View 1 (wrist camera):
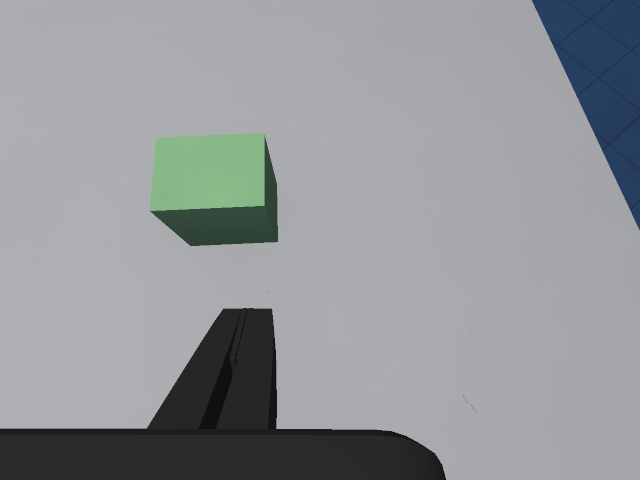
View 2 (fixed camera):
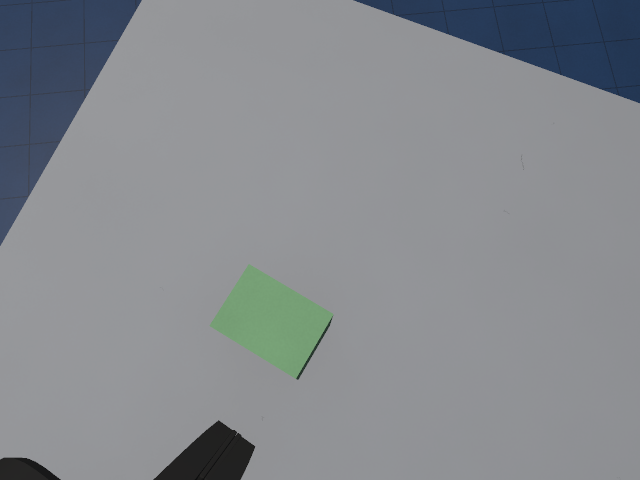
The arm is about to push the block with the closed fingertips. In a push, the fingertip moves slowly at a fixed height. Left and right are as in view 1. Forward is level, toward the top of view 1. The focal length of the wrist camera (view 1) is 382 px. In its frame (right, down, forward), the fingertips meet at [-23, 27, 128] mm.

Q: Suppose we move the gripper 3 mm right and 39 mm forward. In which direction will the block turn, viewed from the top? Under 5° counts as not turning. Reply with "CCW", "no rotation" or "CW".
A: CCW

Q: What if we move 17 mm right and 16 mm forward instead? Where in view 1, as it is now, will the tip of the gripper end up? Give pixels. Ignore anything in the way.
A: [302, 273]

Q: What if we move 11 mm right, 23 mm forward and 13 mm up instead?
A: [282, 243]
